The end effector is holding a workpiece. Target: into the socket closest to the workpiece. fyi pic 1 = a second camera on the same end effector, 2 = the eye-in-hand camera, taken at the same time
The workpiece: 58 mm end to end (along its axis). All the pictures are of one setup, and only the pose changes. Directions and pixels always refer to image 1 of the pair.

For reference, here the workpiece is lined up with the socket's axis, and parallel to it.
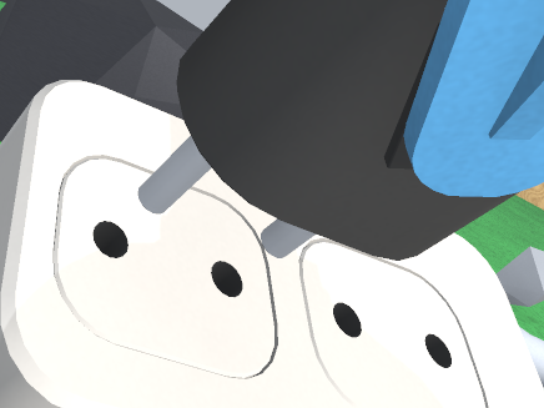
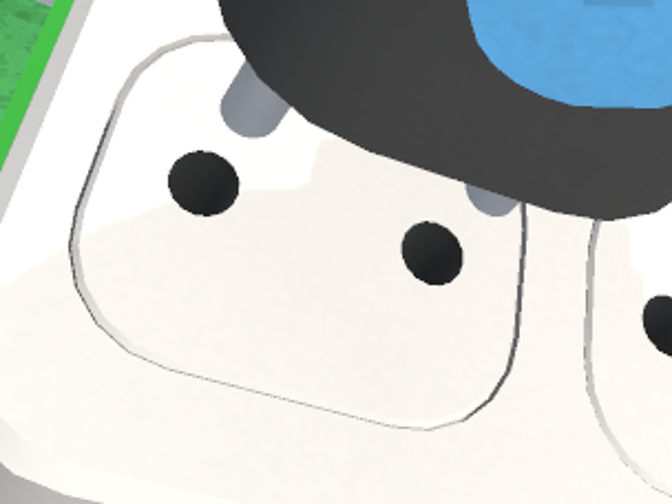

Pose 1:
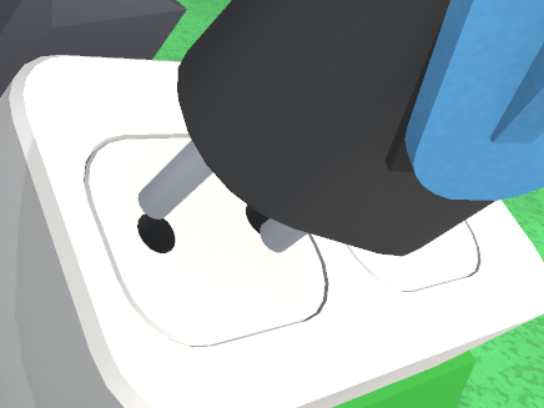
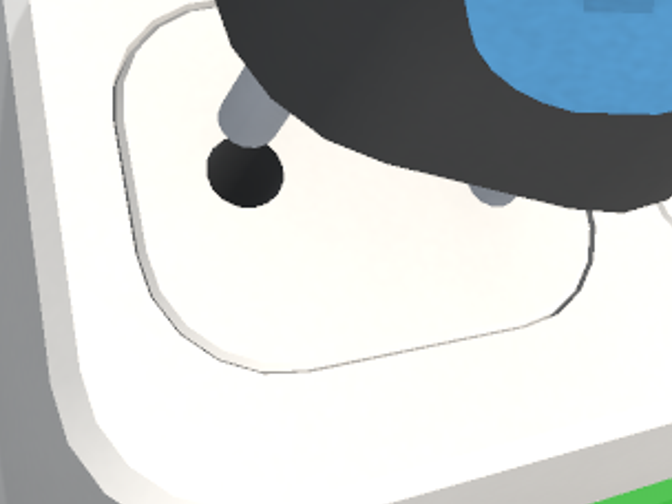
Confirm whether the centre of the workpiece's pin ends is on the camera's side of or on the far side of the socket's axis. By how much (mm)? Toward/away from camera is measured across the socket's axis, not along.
0 mm
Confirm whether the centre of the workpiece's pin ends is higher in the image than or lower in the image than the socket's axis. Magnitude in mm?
0 mm
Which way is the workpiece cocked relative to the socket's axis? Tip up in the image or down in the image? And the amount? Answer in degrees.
0°
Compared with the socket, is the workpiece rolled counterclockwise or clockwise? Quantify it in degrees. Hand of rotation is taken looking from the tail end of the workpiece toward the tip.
21° clockwise
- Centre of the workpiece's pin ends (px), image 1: (213, 223)

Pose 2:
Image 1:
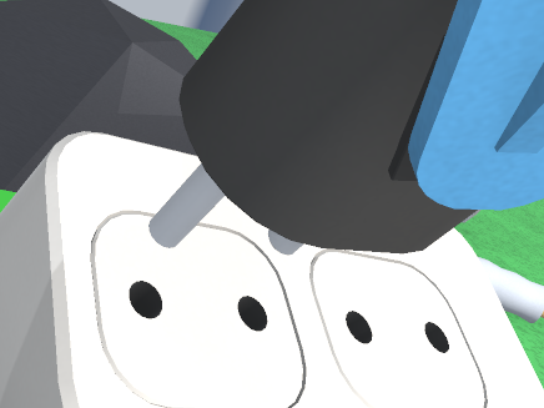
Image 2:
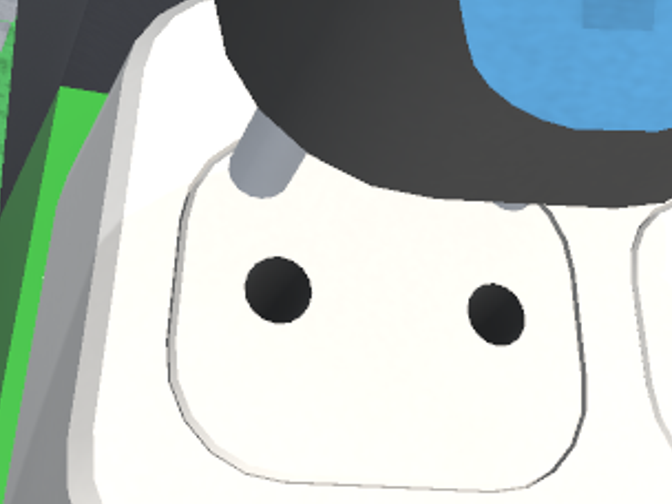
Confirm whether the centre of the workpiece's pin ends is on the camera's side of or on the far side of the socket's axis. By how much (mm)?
5 mm to the camera's side
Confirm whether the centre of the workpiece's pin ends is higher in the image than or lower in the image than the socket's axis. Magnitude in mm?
5 mm higher
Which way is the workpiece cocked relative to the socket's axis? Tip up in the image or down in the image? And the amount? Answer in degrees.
4° down
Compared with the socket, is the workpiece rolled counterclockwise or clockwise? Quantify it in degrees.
5° counterclockwise
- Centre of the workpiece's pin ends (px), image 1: (223, 238)

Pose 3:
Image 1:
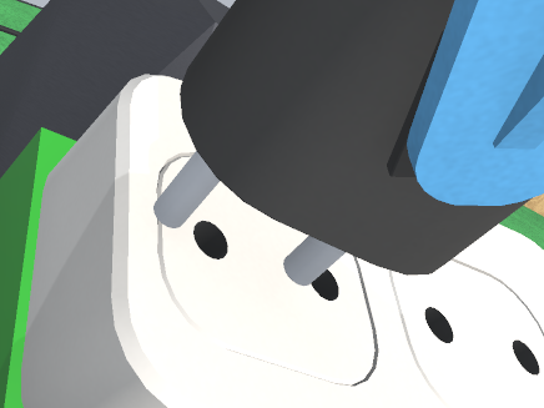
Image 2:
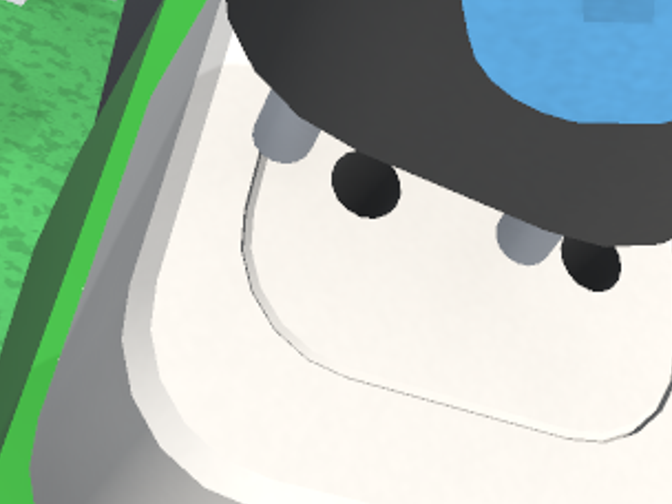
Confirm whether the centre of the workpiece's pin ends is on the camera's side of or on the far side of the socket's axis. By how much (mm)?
6 mm to the camera's side
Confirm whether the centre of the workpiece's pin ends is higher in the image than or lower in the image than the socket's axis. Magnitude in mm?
4 mm higher
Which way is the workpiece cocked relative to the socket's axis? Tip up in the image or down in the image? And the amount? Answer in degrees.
6° down
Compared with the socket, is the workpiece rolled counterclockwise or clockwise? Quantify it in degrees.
9° clockwise
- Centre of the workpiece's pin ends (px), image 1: (232, 244)
